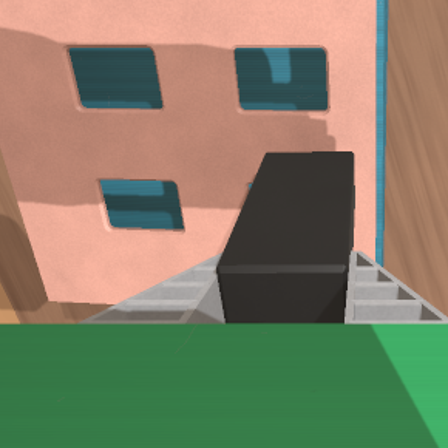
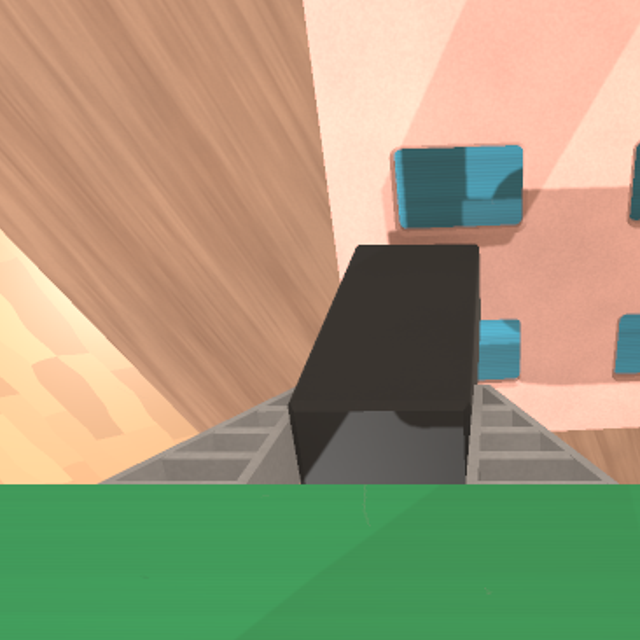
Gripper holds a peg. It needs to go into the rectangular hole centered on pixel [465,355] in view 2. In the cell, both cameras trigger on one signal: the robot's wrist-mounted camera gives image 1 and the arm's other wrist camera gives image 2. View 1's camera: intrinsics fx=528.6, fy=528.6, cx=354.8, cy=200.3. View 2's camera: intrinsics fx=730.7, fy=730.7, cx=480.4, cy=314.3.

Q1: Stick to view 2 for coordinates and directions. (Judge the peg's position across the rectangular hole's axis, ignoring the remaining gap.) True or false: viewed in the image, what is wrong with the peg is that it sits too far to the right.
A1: False
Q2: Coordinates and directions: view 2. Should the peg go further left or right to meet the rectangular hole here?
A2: right
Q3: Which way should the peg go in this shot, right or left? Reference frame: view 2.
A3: It should go right.
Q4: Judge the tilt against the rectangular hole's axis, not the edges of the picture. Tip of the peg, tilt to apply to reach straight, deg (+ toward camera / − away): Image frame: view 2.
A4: 3°
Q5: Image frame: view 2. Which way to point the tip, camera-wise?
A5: Toward the camera.
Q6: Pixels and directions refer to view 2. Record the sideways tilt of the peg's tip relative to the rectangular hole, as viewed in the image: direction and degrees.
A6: Right, 4°
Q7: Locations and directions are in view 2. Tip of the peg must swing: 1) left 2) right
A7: 1
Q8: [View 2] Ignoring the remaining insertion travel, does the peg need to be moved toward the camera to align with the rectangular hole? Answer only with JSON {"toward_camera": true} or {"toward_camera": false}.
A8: {"toward_camera": false}
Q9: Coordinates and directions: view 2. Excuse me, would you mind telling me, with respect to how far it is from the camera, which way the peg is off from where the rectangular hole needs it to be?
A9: Too near the camera
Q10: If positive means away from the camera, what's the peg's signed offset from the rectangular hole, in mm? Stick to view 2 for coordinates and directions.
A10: -29.2 mm
